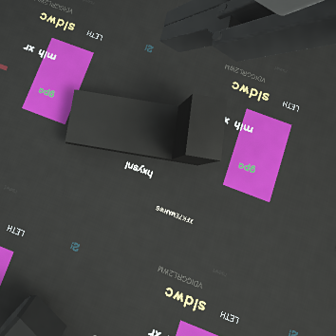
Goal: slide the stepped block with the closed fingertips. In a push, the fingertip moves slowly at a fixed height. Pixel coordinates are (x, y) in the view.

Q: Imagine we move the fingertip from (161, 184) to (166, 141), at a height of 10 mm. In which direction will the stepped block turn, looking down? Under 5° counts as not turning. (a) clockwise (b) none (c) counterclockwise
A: c
